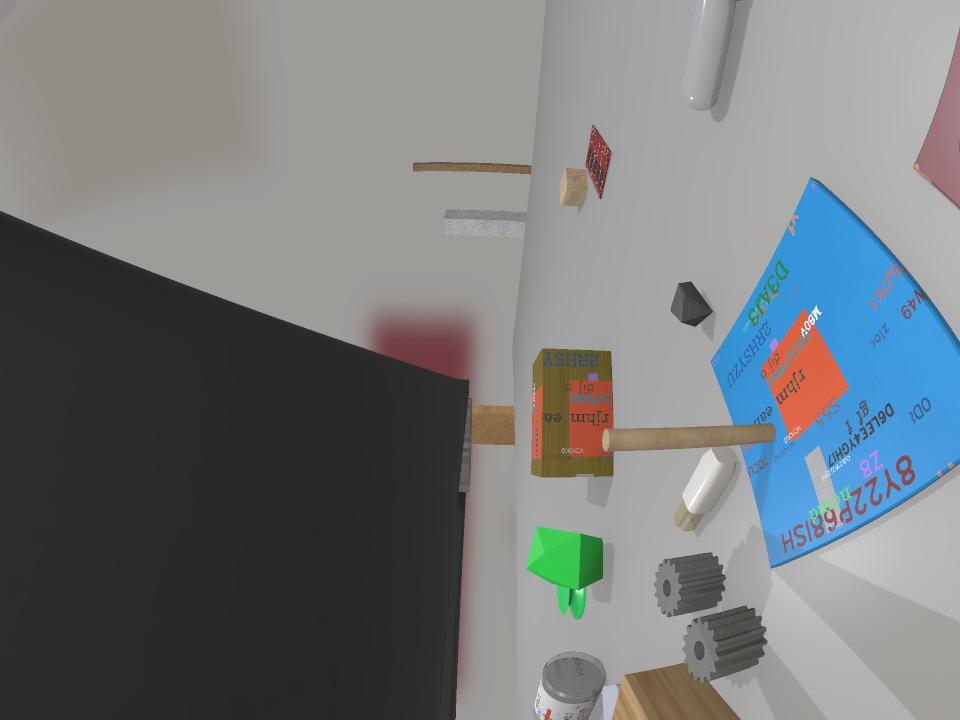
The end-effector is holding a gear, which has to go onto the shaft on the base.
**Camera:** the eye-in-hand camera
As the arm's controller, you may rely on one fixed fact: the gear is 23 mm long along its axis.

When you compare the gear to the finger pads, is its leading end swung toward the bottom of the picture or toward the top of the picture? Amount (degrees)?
Can't tell exactly from this view: somewhere between 33 degrees up and 5 degrees down. I'd look again from closer, or from another side.
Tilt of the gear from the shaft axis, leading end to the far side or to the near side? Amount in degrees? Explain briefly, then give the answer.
If it were straight, the gear would be seen about 91° from end-on
It's seen about 91° from end-on
Its back end leans 91 - 91 = 0°
Answer: 0 degrees
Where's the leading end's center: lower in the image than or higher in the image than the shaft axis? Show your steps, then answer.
Leading end at [470, 445], shaft at [605, 440]
Gap along the axis ≈ 38.9 mm
Pushed straight on, it lands at [604, 447]
Its miss has a component of 7.0 px toward the bottom of the picture
Scale that way ≈ 3.41 px/mm
Offset = 7.0 / 3.41 = 2.1 mm
Answer: lower
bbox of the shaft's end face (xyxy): [602, 428, 609, 451]
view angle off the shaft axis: 72 degrees
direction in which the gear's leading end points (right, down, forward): [1.00, 0.03, 0.00]
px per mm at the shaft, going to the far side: 1.1
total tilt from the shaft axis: 1 degree
